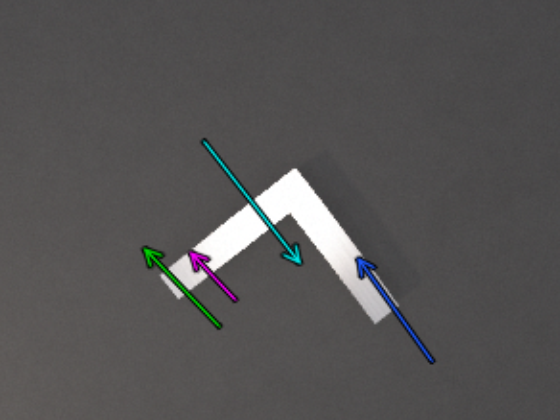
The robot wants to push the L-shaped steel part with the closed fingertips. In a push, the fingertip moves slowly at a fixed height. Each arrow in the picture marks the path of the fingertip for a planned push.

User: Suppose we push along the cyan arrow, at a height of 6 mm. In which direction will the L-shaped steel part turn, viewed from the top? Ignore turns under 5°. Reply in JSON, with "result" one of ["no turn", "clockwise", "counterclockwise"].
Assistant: {"result": "no turn"}
